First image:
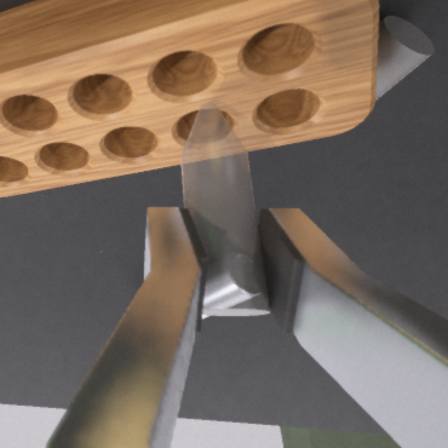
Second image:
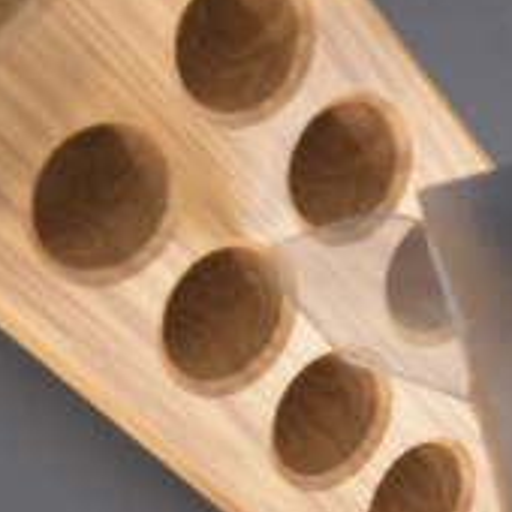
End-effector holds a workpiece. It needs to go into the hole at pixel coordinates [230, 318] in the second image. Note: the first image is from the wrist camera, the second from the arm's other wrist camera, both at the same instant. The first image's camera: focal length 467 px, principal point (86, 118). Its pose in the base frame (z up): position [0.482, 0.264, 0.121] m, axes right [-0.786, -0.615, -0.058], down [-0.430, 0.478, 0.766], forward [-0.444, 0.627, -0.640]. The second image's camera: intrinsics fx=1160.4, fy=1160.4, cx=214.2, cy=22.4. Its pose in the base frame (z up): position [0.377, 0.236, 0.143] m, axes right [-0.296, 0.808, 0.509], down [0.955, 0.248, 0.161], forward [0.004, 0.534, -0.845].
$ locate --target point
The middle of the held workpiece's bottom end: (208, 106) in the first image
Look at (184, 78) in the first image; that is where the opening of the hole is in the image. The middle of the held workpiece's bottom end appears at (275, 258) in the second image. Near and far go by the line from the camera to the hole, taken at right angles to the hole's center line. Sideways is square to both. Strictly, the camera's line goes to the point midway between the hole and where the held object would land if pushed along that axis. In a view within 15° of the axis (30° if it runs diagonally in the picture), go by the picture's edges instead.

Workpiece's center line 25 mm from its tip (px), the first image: (217, 195)
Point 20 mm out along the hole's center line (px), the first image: (191, 138)
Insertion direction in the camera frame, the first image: [0.06, -0.77, 0.64]
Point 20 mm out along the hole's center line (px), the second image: (328, 390)
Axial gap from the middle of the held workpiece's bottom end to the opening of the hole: 4.2 mm
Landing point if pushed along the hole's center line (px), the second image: (255, 246)
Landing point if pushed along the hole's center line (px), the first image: (206, 94)
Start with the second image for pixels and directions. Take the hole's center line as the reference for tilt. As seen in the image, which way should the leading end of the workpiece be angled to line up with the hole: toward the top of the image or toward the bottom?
top
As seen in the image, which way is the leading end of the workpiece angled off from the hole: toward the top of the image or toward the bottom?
bottom
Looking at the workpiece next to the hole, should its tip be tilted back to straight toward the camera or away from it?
Its tip should be tilted back away from the camera.
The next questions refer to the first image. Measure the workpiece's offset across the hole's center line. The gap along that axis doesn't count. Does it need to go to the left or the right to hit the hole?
left
